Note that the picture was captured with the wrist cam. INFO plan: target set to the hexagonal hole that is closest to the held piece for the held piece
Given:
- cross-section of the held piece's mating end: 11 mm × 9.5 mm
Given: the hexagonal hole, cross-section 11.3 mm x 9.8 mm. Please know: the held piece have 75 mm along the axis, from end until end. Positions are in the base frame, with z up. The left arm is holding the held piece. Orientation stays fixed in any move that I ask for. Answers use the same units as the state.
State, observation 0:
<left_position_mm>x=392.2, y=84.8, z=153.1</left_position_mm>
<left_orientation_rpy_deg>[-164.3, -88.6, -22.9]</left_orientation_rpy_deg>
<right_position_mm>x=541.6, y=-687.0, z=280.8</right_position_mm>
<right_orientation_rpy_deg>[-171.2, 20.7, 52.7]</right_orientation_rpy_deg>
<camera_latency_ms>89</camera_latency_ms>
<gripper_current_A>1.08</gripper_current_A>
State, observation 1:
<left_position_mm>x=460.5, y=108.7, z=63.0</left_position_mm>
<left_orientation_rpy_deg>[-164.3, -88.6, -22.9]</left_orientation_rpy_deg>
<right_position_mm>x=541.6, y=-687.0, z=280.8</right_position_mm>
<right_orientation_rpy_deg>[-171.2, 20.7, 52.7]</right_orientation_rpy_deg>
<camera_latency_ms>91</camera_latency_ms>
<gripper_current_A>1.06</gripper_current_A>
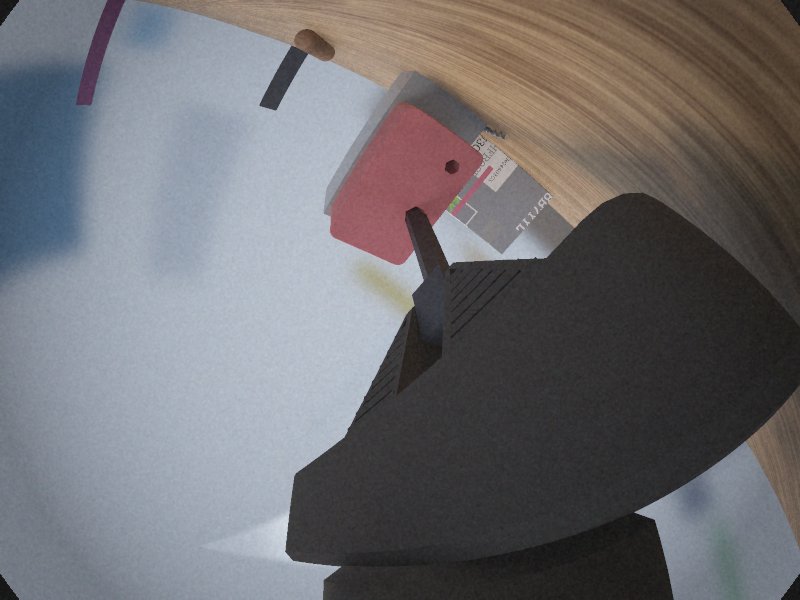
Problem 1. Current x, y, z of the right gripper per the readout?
x=541.6, y=-687.0, z=280.8
